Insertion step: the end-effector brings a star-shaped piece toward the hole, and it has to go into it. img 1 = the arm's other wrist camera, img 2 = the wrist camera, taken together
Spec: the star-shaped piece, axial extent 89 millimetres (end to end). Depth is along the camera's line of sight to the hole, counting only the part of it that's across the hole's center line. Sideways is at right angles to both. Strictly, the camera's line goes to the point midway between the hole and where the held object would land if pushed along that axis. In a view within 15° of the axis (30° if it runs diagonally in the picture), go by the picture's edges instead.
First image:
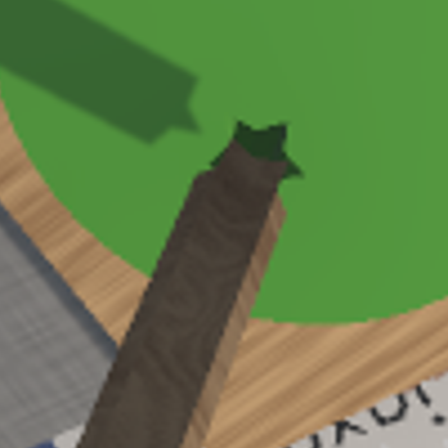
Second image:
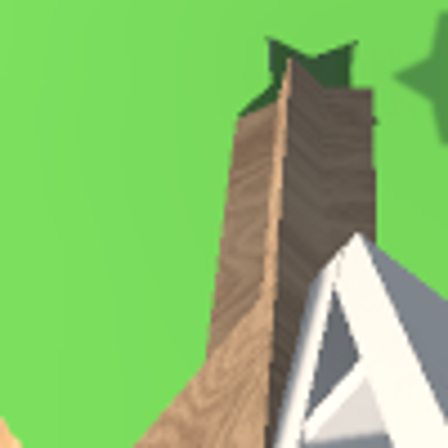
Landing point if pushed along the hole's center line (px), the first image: (255, 155)
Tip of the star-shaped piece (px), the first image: (246, 181)
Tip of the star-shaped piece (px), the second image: (310, 125)
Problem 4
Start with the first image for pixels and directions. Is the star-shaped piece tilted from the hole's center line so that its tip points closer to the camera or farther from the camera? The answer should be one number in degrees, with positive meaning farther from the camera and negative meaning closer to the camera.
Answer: -2
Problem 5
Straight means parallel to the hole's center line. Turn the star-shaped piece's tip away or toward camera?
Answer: away
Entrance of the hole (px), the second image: (310, 97)
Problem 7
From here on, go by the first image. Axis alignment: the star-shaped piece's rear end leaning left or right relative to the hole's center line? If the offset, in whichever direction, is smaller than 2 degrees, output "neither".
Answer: neither
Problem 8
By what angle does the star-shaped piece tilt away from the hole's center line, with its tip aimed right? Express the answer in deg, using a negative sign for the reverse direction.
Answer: 1
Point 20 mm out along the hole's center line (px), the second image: (304, 189)
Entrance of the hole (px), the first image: (256, 156)
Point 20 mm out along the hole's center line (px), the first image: (225, 244)
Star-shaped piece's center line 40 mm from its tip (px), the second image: (301, 310)
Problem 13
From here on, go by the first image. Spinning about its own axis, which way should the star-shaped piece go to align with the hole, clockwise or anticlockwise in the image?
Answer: It should go anticlockwise.
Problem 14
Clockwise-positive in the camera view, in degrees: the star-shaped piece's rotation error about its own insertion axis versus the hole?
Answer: 19°
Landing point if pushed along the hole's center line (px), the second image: (311, 98)
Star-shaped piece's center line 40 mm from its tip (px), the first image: (163, 390)
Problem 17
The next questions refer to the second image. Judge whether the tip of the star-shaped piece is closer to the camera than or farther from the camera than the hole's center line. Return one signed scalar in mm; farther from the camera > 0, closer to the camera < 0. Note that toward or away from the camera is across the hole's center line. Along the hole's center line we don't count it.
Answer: 0.0
